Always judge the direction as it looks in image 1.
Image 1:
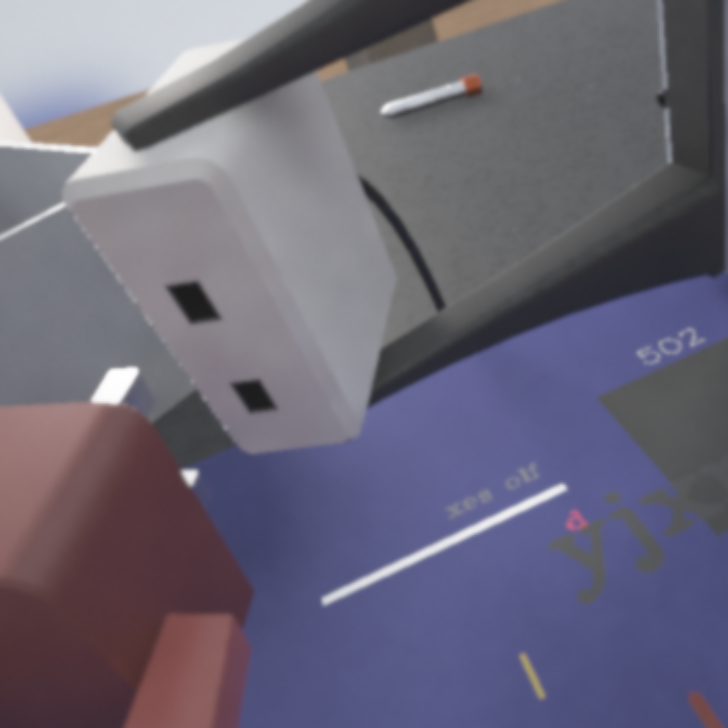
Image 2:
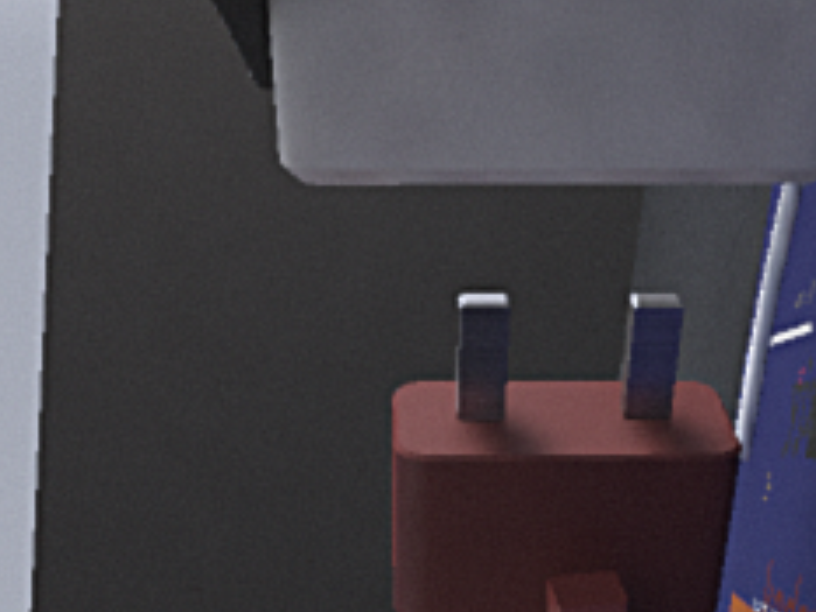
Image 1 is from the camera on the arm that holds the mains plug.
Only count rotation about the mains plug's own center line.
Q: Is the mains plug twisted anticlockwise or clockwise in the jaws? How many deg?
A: anticlockwise, 5.2°
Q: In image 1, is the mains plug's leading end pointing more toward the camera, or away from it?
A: away
